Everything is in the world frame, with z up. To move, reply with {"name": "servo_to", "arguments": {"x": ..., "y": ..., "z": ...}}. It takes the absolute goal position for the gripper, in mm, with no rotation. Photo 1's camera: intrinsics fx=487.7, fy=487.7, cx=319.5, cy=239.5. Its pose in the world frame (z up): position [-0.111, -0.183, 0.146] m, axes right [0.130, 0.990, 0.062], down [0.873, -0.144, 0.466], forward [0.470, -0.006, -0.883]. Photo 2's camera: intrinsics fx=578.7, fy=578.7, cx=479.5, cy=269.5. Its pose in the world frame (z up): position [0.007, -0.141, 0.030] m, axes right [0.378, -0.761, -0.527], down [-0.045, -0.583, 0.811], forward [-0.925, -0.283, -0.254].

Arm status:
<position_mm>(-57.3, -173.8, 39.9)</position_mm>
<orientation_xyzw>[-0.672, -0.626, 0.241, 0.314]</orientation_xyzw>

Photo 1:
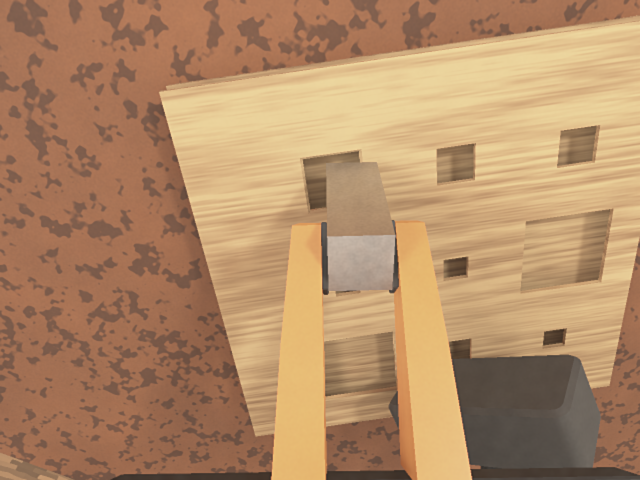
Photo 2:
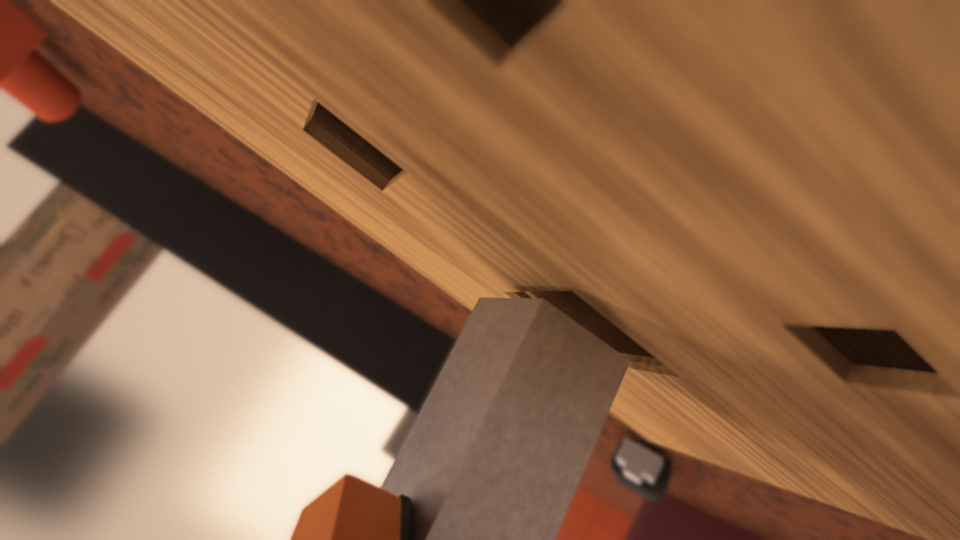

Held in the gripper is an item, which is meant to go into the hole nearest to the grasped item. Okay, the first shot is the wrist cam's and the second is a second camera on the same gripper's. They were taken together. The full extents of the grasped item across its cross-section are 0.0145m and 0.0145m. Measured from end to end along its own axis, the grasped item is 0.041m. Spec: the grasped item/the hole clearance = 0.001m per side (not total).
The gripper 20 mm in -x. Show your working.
Now at (-57.3, -173.8, 39.9)
Move by (-20.0, 0.0, 0.0)
x: -57.3 - 20.0 = -77.3
y: -173.8 + 0.0 = -173.8
z: 39.9 + 0.0 = 39.9
Answer: {"name": "servo_to", "arguments": {"x": -77.3, "y": -173.8, "z": 39.9}}
